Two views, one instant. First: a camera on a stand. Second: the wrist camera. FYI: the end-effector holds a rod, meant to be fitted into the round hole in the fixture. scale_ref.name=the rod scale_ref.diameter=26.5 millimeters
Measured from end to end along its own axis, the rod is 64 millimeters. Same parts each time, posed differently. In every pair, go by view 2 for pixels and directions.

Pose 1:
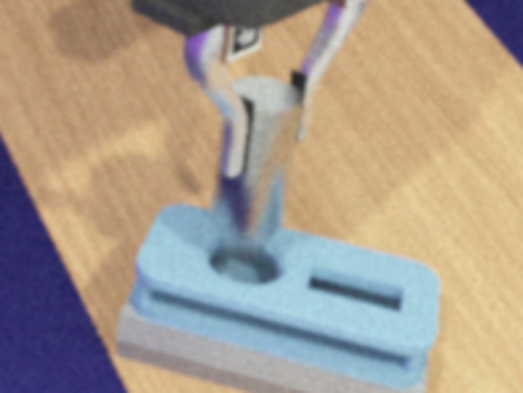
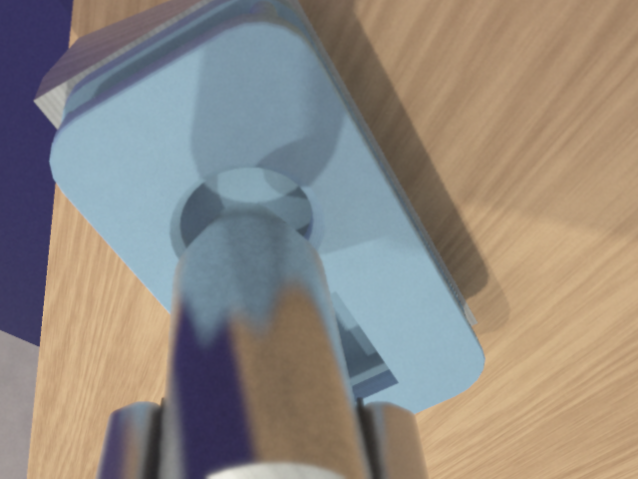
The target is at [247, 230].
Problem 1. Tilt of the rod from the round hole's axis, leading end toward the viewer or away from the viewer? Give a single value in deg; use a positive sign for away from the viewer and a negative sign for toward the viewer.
2.4
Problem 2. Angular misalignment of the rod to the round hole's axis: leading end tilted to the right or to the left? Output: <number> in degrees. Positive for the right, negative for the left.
1.2
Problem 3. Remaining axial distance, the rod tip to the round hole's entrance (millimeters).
3.8 mm

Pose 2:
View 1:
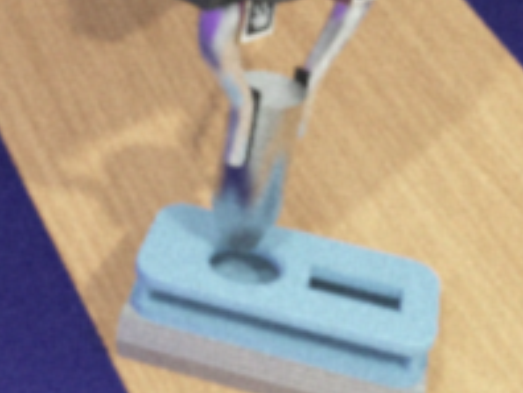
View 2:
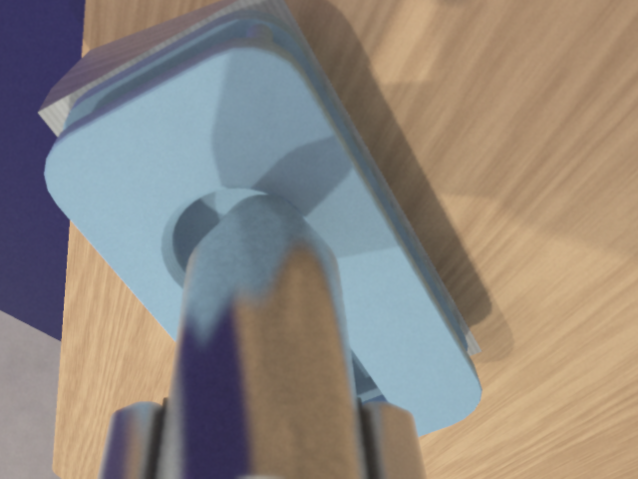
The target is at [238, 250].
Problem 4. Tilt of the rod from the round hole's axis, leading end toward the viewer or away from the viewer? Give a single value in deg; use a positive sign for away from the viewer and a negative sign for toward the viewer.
-0.3
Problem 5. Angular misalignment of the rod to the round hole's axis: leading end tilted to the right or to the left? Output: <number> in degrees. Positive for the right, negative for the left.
0.1
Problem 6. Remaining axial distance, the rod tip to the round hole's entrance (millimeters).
2.5 mm

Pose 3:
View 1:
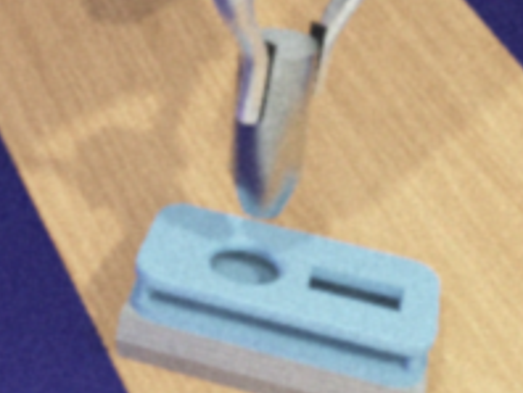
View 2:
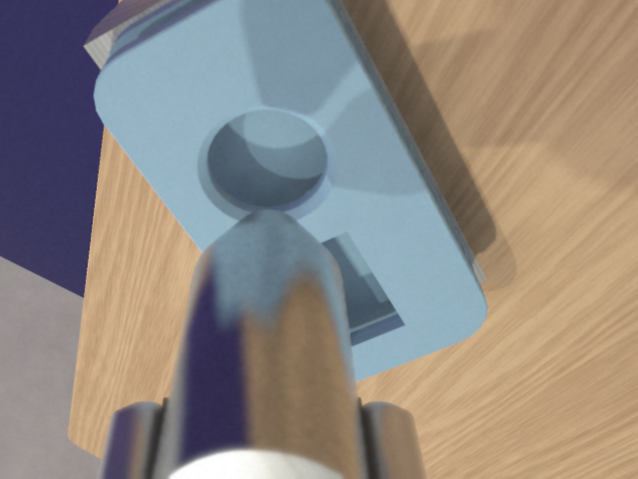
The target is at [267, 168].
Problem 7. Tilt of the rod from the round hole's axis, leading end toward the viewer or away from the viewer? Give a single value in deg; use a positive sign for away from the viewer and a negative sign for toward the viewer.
4.9
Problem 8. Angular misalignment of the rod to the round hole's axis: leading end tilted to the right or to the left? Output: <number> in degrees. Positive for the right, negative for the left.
1.3
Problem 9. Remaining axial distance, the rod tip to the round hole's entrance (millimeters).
23.6 mm

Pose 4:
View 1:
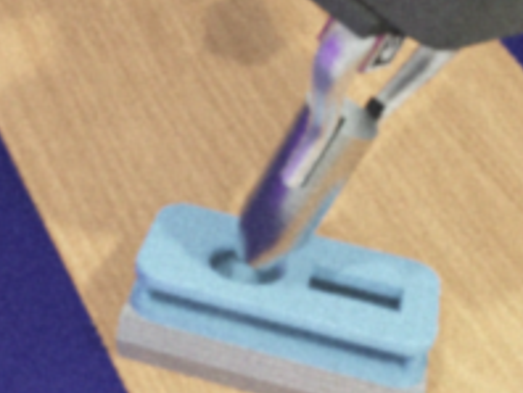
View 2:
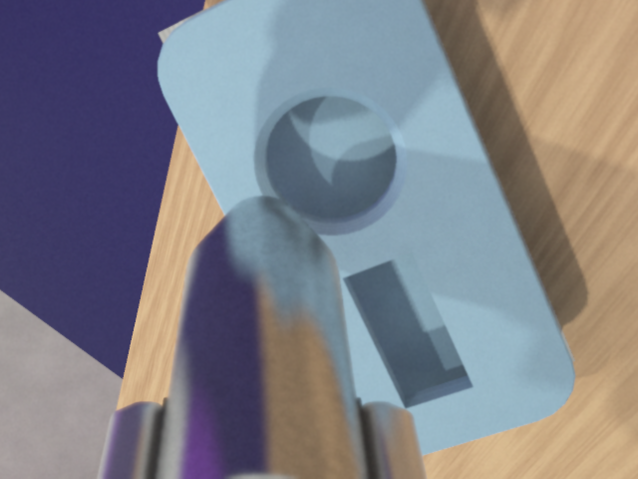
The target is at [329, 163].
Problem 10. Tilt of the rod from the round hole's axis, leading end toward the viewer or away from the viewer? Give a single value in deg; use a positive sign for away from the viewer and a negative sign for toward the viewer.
-11.9
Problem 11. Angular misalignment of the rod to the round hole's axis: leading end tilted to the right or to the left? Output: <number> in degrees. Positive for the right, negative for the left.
-12.5
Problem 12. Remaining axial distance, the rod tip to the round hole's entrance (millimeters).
12.5 mm

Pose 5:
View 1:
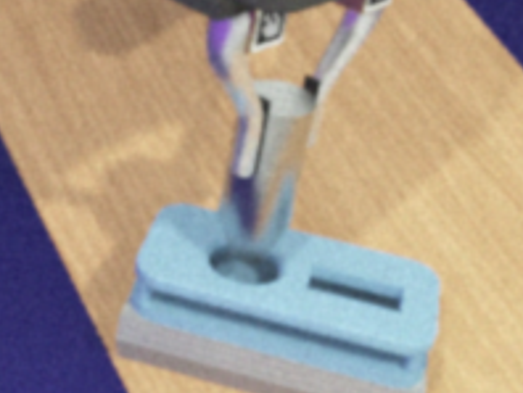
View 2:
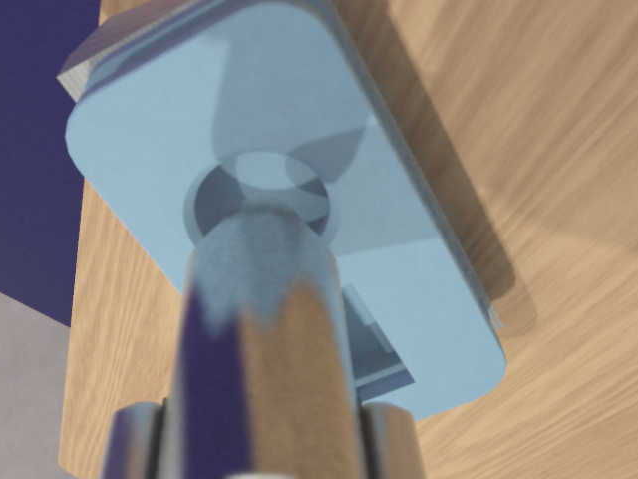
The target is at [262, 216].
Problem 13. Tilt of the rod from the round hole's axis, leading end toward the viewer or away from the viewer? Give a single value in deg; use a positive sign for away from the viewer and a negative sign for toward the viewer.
0.0
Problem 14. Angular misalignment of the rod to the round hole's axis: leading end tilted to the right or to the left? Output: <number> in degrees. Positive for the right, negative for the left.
0.0
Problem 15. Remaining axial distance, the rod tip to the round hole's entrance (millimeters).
3.7 mm
